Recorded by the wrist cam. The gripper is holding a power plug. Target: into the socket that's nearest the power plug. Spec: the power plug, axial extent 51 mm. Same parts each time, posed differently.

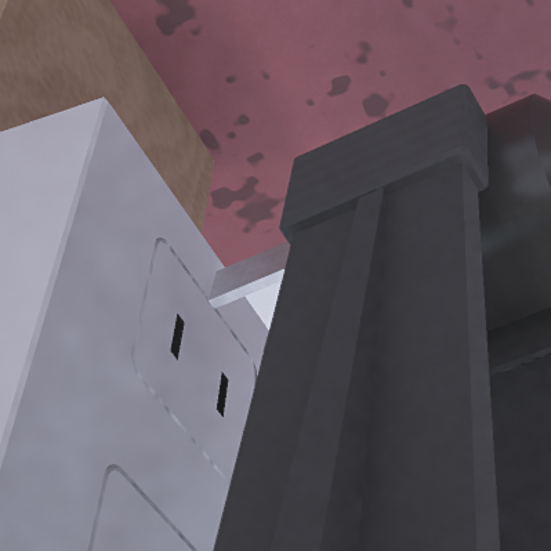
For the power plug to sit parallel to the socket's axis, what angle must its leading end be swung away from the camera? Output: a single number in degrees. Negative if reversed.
-3

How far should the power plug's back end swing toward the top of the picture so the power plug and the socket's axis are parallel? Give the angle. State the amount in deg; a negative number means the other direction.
-6

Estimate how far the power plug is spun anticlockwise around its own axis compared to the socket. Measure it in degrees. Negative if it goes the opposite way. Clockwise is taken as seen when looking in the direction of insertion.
-8

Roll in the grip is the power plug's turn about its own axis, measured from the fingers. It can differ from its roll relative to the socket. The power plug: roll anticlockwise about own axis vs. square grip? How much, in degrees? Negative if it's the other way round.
0

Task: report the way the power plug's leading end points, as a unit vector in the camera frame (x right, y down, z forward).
[-0.89, 0.36, 0.27]

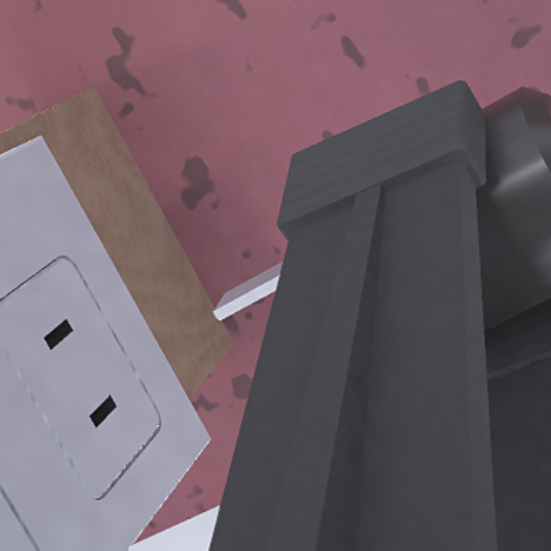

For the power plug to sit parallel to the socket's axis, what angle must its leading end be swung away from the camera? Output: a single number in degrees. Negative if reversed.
+3

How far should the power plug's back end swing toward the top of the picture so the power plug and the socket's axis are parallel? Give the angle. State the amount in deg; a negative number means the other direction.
-6

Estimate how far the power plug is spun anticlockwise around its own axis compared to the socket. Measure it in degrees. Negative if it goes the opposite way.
+3

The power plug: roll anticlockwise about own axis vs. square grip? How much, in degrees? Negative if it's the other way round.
-16

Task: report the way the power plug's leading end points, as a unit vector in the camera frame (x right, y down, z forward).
[-0.86, 0.46, 0.23]

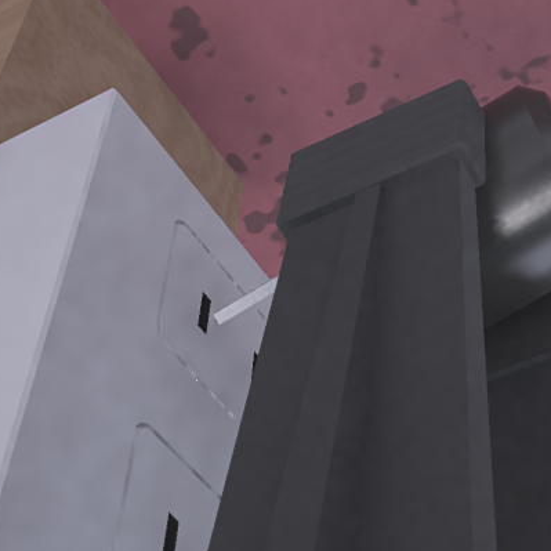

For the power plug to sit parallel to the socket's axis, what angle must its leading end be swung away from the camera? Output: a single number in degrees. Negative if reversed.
+5

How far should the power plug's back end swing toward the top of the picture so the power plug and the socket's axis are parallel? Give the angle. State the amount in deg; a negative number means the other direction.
-7

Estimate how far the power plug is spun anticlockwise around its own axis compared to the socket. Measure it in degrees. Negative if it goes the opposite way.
-31

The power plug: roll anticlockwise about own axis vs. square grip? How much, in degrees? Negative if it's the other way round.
-27

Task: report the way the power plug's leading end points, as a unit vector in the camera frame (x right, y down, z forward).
[-0.85, 0.50, 0.16]
